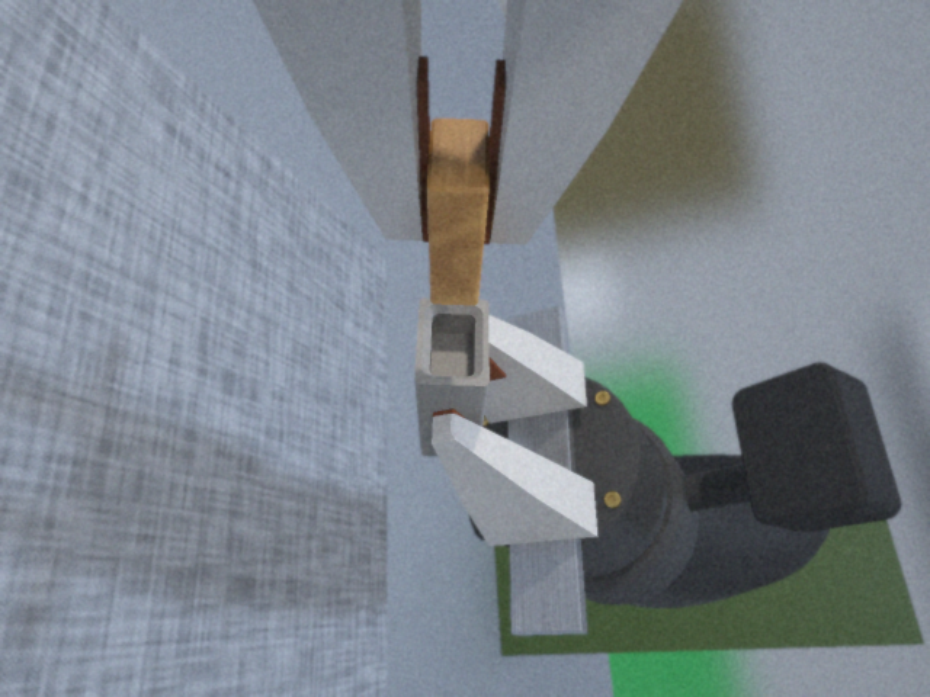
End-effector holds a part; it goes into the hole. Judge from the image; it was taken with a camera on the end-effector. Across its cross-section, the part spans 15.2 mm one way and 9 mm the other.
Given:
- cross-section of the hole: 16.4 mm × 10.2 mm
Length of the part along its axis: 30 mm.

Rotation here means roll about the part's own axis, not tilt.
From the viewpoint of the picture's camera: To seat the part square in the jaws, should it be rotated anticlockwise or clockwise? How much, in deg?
0°
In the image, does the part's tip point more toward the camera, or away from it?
away
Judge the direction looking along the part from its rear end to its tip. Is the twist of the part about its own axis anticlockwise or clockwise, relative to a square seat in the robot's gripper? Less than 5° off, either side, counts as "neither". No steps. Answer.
neither
